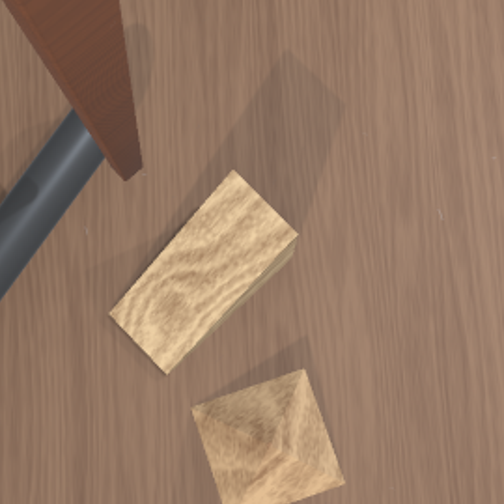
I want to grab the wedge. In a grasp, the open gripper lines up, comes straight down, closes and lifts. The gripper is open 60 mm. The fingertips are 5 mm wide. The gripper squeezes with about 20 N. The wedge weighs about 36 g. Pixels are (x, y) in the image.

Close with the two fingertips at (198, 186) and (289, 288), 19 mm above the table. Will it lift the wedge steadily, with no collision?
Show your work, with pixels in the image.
Way in: clear.
The fingers overlap it by 15 mm from their tips.
Width at the pads: 37 mm
Once gripped, the pads press on it head-on.
Weight: about 36 g
Center of mass: (218, 262), 15 mm horizontally from the middle of where it's gripped
The pads can hold that.
Answer: Yes
